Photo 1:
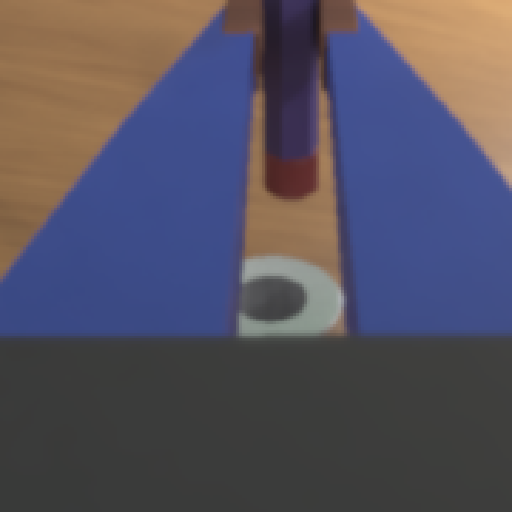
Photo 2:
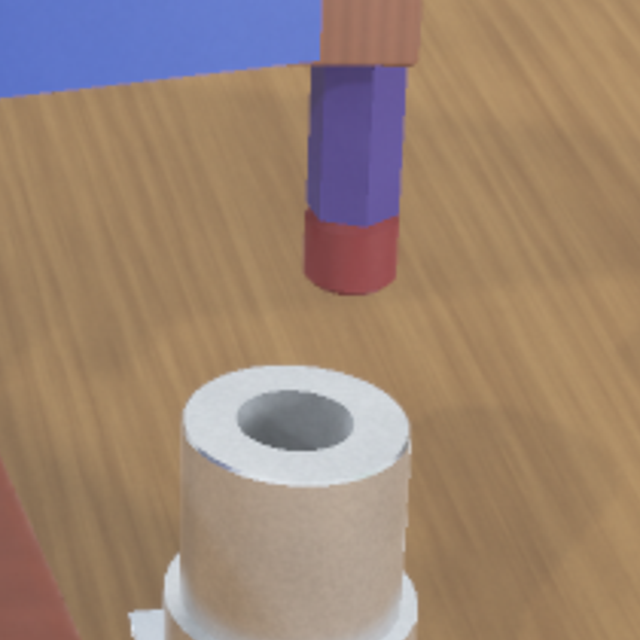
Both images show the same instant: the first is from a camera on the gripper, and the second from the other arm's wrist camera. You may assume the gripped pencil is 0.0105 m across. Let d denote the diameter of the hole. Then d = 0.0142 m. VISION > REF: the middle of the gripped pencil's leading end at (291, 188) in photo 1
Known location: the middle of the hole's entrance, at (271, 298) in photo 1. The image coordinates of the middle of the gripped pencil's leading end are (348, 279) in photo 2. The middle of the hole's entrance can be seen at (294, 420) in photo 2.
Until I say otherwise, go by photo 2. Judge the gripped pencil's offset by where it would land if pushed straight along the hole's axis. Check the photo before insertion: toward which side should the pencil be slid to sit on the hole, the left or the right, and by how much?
The left, 5.6 mm

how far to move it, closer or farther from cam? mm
farther, 3.5 mm

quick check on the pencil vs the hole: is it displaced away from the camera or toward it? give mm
toward the camera, 3.5 mm
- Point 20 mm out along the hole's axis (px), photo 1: (269, 210)
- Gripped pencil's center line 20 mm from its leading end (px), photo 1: (290, 94)
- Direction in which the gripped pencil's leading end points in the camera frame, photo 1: [0.01, 0.92, 0.38]
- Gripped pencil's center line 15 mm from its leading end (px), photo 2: (354, 159)
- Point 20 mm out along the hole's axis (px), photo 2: (299, 273)
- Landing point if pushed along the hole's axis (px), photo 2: (341, 438)
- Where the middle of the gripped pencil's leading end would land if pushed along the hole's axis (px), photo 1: (291, 281)

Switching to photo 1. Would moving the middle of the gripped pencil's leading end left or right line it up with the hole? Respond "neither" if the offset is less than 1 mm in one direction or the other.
Left

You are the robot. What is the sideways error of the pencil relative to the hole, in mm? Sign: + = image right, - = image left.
+4.1 mm
